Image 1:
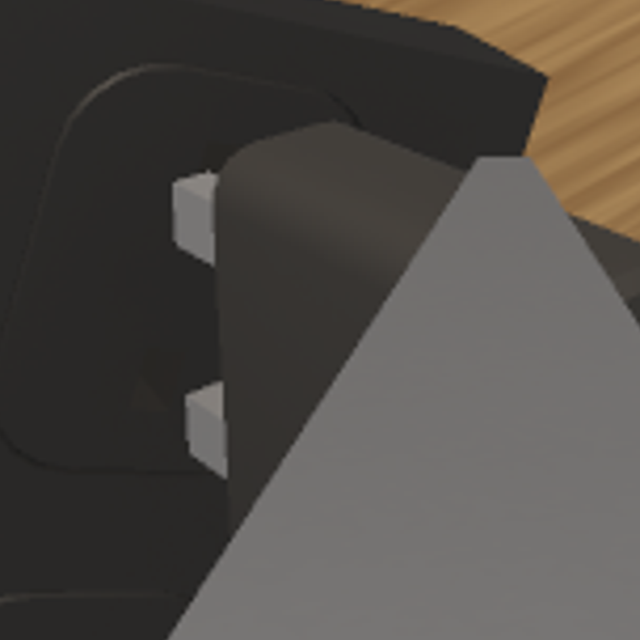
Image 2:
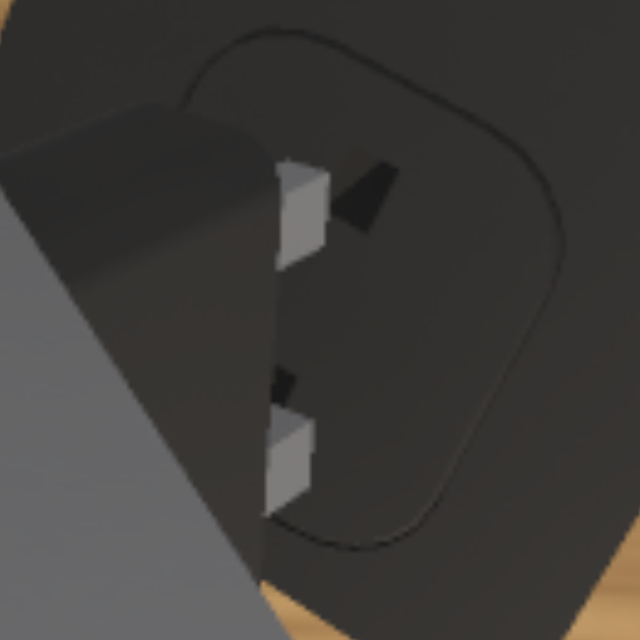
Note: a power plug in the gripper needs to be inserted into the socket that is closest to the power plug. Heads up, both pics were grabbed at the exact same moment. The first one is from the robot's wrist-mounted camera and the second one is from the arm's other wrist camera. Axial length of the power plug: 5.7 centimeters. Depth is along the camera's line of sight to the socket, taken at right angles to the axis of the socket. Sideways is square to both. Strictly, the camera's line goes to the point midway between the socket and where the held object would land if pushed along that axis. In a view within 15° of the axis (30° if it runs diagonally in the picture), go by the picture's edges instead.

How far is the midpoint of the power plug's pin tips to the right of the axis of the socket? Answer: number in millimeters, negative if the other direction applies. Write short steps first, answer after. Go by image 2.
Tip at (301, 324), socket at (310, 294)
Gap along the axis ≈ 6.9 mm
Pushed straight in, it lands at (331, 297)
Its miss has a component of 21.9 px to the right
Scale that way ≈ 11.33 px/mm
Offset = 21.9 / 11.33 = 1.9 mm
=> 1.9
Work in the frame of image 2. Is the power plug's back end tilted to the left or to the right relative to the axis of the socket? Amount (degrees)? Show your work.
Tip at (301, 324)
10 mm back along its center line: (231, 365)
If it were straight, that would be at (254, 368)
The difference has a component of 24.1 px to the left
At about 12.14 px/mm, that's 24.1 / 12.14 = 2.0 mm
Its back end leans asin(2.0 / 10) = 12° that way, so its tip points to the right
=> left, 12 degrees
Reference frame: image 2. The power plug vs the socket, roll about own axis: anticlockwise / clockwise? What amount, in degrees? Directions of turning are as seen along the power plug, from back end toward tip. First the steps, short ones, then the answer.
Across its tip, its midline runs from (292, 476) to (311, 164)
Matched to the socket, that would run from (246, 449) to (361, 188)
So it's rolled about 19° anticlockwise
=> anticlockwise, 19 degrees
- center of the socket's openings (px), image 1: (187, 278)
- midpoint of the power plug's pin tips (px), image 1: (195, 313)
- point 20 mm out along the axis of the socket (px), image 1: (269, 365)
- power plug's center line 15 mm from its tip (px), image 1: (287, 367)
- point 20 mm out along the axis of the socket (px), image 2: (215, 379)
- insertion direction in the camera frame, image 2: [0.52, -0.22, 0.82]
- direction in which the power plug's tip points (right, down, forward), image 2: [0.68, -0.22, 0.70]
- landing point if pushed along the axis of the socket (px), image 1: (169, 285)
